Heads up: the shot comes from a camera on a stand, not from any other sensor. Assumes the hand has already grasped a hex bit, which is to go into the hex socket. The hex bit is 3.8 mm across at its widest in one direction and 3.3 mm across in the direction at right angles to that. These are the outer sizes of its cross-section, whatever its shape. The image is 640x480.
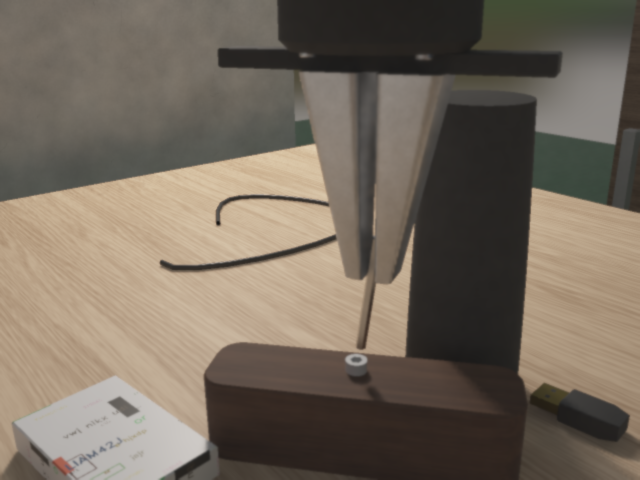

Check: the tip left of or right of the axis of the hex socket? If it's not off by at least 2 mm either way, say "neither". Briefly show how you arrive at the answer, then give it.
Tip at [360, 347], hex socket at [356, 359]
Gap along the axis ≈ 4.9 mm
Pushed straight in, it lands at [360, 359]
Its miss has a component of 4.0 px right
Scale that way ≈ 2.82 px/mm
Offset = 4.0 / 2.82 = 1.4 mm
=> neither
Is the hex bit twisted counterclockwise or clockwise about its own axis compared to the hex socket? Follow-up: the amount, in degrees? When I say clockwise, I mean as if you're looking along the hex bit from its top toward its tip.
Unclear from this view: probably between 40° clockwise and 1° counterclockwise. I'd look again from closer, or from another side.
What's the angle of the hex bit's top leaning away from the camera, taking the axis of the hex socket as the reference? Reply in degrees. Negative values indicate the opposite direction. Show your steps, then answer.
Tip at [360, 347]
30 mm back along its center line: [372, 273]
If it were straight, that would be at [361, 269]
The difference has a component of 3.3 px closer to the camera
At about 1.19 px/mm, that's 3.3 / 1.19 = 2.8 mm
Its top leans asin(2.8 / 30) = 5° that way, so its tip points farther from the camera
=> -5
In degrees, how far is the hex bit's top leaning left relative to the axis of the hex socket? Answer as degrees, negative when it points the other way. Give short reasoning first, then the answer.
Tip at [360, 347]
30 mm back along its center line: [372, 273]
If it were straight, that would be at [361, 269]
The difference has a component of 10.8 px right
At about 3.0 px/mm, that's 10.8 / 3.0 = 3.6 mm
Its top leans asin(3.6 / 30) = 7° that way, so its tip points left
=> -7
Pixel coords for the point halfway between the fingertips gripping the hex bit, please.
[373, 276]
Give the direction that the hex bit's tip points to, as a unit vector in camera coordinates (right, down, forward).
[-0.10, 0.89, 0.44]
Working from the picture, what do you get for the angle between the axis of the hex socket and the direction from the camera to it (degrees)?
59°
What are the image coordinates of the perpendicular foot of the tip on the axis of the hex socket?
[356, 347]
